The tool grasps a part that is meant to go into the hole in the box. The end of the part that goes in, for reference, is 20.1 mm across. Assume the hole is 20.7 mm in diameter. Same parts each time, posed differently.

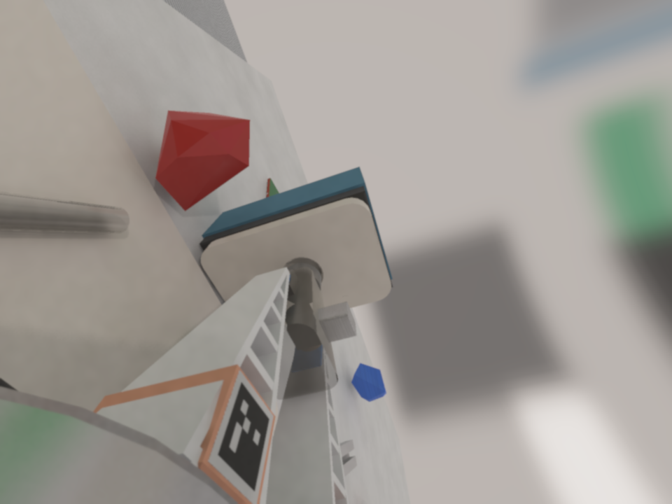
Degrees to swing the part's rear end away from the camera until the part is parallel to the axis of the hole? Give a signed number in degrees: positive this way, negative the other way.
0
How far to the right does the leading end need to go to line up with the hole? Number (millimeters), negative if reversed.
0
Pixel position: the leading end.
(302, 277)
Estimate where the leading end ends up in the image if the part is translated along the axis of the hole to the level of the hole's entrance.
(303, 275)
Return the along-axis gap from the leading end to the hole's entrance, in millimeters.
3 mm

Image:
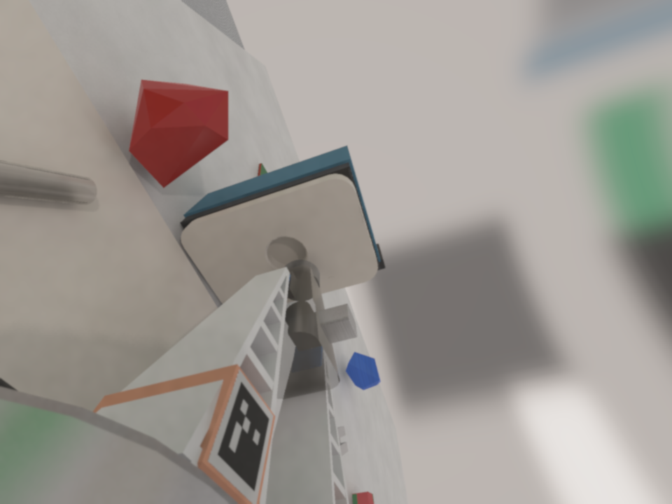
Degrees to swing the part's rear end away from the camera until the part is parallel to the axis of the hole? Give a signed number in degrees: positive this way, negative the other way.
-3
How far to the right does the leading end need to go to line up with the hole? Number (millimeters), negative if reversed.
-10
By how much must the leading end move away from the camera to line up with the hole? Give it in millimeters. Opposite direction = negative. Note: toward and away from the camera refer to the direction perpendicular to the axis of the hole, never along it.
-7
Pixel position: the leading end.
(301, 274)
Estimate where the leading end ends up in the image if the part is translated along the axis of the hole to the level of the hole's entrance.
(301, 269)
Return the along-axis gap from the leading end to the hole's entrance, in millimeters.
4 mm

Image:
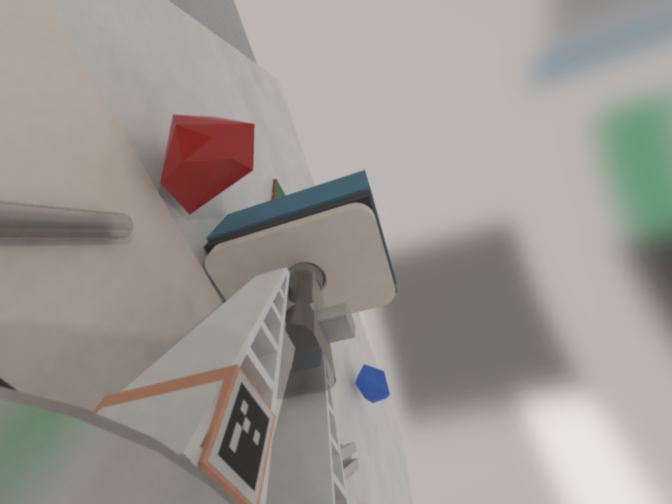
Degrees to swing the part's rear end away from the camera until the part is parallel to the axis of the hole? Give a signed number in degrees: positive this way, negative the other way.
0
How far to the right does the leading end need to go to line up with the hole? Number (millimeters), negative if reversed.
1
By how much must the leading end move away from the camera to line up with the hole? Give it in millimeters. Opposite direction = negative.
1
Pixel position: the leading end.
(304, 278)
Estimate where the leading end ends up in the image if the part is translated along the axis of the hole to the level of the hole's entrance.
(304, 277)
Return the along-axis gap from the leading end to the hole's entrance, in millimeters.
1 mm
